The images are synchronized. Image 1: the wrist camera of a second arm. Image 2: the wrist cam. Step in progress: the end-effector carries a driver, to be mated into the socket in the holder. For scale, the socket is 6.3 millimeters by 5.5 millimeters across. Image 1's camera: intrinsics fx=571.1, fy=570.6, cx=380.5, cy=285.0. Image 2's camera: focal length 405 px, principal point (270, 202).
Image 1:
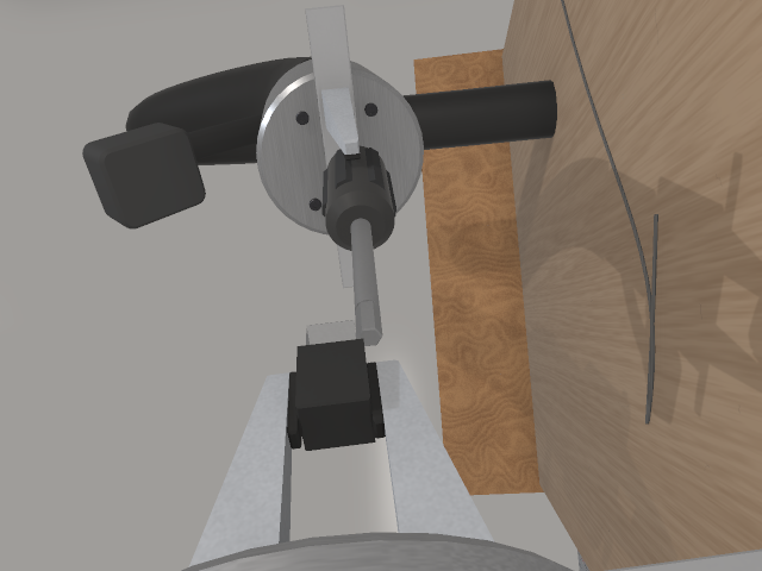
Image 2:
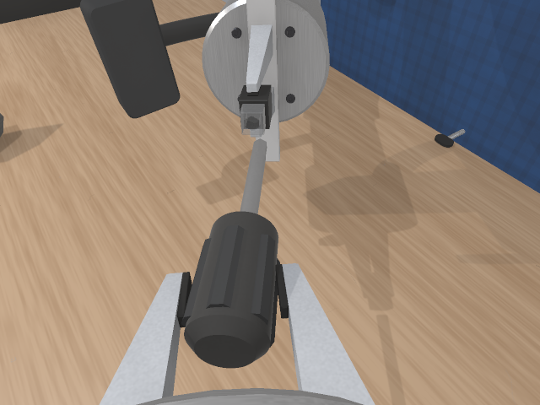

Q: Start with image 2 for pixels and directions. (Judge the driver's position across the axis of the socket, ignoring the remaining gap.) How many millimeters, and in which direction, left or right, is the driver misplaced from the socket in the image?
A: 4.9 mm, right

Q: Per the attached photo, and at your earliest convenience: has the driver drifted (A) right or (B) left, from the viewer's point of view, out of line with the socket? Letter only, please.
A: A

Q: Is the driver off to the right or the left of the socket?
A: It's off to the right.

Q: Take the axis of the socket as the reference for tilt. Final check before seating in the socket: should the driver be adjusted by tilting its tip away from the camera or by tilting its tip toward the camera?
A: It should be adjusted by tilting its tip 2° away from the camera.

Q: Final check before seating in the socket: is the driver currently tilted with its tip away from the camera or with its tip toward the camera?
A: It is tilted with its tip 2° toward the camera.

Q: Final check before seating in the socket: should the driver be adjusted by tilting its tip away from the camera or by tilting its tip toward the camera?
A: It should be adjusted by tilting its tip 2° away from the camera.

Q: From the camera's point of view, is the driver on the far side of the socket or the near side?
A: The far side
